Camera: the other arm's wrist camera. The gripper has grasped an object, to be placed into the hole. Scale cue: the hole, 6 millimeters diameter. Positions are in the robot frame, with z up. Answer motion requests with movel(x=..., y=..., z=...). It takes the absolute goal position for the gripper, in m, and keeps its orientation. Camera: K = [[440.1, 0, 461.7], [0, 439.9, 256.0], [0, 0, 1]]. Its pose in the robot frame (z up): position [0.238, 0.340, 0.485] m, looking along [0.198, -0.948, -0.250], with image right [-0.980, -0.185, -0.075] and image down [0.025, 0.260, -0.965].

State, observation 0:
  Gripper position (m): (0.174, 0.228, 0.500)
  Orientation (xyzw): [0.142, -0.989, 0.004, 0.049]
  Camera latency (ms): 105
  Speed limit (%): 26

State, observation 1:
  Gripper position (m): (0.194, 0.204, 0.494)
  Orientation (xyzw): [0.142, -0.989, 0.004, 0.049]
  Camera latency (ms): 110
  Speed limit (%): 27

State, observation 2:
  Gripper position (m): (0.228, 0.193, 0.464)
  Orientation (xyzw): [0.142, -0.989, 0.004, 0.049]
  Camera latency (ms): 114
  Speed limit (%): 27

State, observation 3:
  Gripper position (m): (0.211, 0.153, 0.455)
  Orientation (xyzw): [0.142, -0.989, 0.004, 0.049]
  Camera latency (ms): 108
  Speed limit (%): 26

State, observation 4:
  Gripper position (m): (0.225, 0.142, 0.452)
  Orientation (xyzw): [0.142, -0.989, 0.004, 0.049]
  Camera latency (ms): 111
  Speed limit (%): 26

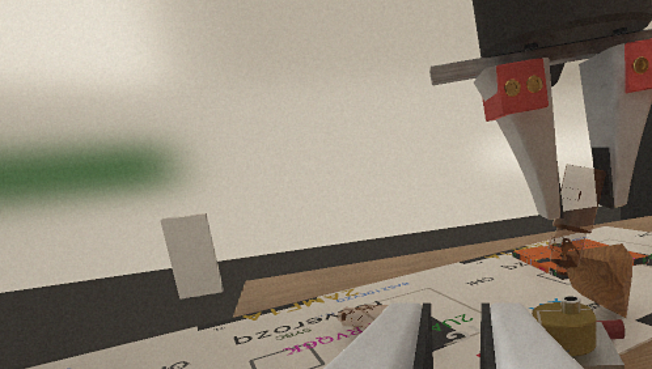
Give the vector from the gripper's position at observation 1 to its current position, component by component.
(0.031, -0.062, -0.042)
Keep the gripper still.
movel(x=0.225, y=0.142, z=0.452)
